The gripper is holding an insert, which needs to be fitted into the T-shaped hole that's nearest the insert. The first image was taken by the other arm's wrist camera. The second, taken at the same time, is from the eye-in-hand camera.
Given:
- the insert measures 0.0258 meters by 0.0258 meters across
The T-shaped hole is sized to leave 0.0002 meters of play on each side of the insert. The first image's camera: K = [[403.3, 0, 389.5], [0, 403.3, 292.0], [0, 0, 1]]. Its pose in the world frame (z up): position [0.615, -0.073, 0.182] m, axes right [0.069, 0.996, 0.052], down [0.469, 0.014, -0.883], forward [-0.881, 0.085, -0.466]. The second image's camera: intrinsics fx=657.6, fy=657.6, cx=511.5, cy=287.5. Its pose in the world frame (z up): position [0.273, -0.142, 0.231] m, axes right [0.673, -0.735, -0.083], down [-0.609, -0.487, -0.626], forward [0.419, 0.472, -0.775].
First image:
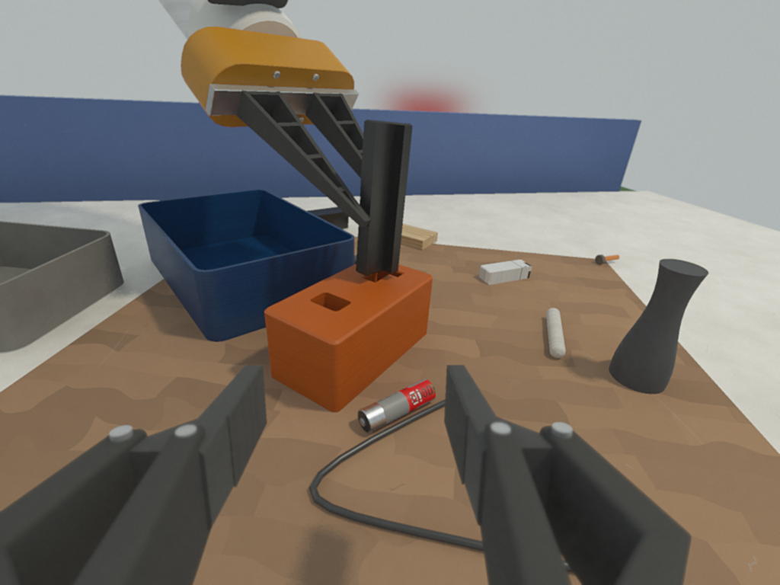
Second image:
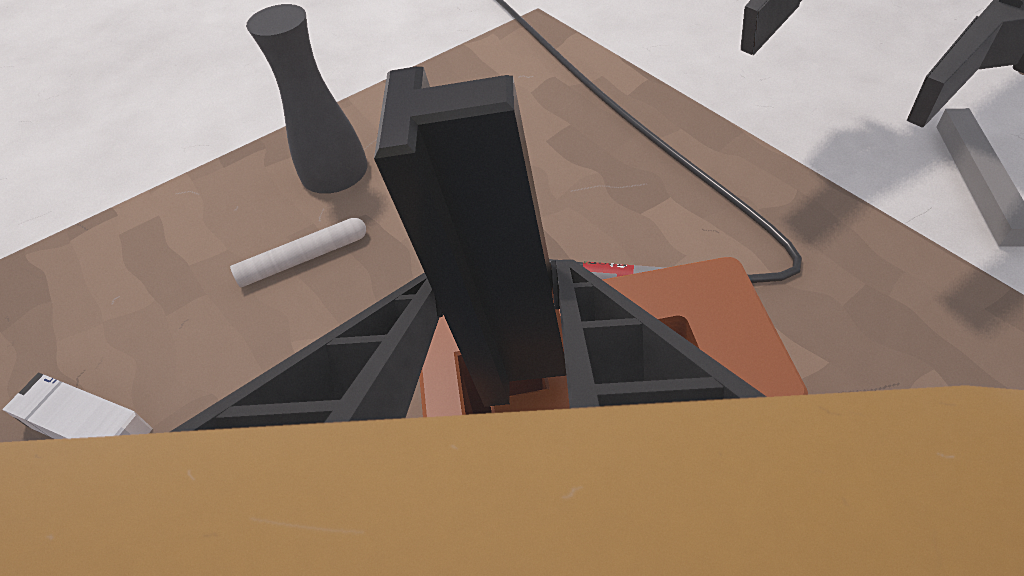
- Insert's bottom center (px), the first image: (373, 270)
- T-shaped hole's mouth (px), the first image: (379, 273)
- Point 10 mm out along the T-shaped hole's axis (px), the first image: (379, 261)
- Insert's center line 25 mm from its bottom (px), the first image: (375, 237)
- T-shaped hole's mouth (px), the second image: (502, 380)
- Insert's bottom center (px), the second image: (526, 366)
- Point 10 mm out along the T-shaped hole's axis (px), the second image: (499, 363)
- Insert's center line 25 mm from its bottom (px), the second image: (512, 322)
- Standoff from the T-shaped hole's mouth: 5.3 mm
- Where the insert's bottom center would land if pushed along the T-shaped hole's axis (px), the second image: (527, 375)
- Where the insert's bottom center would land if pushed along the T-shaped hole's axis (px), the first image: (373, 277)
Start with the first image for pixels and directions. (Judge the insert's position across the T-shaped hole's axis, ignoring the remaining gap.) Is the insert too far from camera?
No
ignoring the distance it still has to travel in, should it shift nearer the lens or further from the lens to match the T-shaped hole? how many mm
further from the lens, 6.6 mm
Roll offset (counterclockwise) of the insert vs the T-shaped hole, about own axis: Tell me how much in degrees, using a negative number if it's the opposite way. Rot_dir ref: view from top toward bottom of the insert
-9
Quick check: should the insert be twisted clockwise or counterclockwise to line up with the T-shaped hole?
counterclockwise
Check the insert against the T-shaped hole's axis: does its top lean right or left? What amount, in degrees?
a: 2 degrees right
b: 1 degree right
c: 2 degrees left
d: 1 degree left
a
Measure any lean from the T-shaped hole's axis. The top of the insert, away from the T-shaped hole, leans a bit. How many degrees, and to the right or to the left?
2° to the right
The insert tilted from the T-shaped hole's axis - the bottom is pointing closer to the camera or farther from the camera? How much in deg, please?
5 degrees closer
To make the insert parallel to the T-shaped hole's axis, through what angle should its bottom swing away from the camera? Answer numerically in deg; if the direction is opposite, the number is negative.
5
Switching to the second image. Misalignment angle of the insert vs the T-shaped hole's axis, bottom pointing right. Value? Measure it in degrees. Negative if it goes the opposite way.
5
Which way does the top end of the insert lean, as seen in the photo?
Left
